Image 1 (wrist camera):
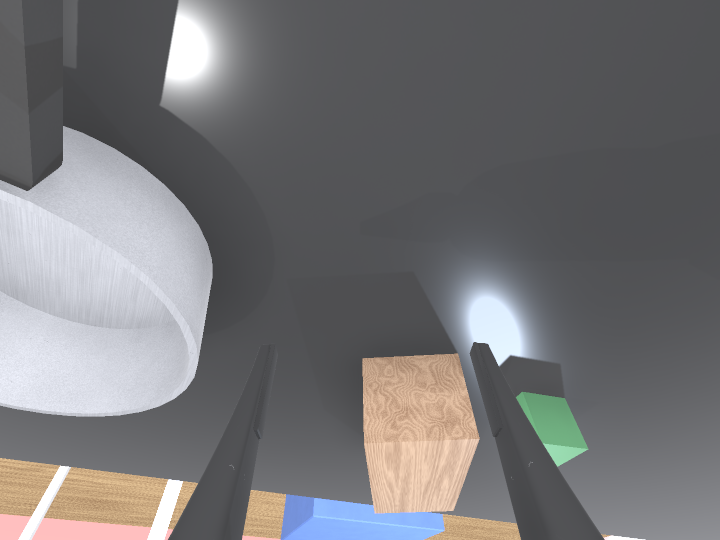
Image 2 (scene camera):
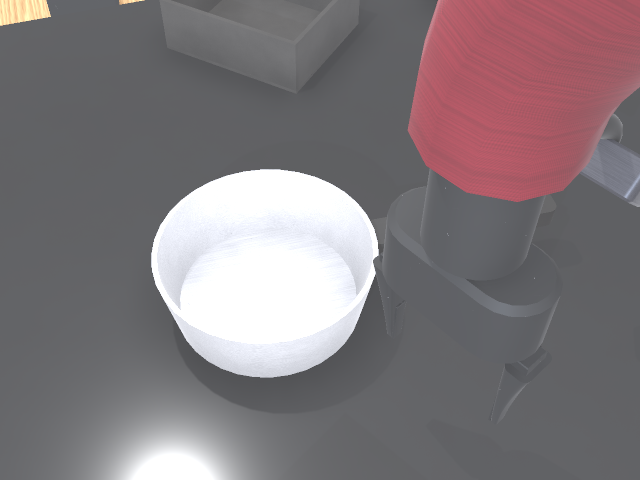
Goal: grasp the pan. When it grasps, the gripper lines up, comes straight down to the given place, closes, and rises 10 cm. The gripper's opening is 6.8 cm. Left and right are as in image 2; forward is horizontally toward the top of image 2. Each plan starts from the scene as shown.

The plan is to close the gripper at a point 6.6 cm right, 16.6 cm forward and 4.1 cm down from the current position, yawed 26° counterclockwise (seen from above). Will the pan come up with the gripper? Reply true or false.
false

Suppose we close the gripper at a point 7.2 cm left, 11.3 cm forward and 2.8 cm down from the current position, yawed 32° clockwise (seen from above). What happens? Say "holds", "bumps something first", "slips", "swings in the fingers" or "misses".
misses

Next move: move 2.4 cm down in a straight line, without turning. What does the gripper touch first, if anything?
Nothing
